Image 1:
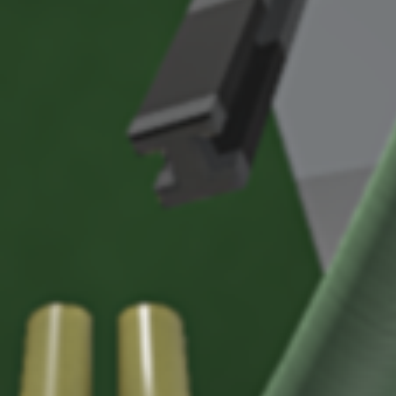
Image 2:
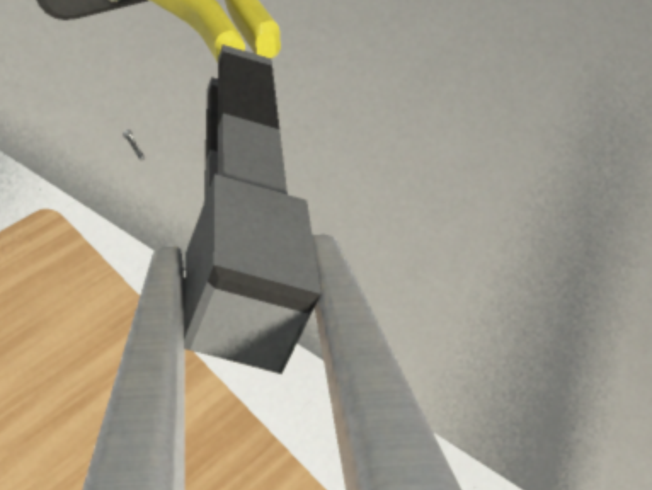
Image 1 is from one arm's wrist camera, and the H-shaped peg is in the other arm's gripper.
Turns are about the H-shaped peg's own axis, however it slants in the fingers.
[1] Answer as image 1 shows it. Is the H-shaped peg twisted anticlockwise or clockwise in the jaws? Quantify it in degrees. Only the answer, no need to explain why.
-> Anticlockwise, 23°
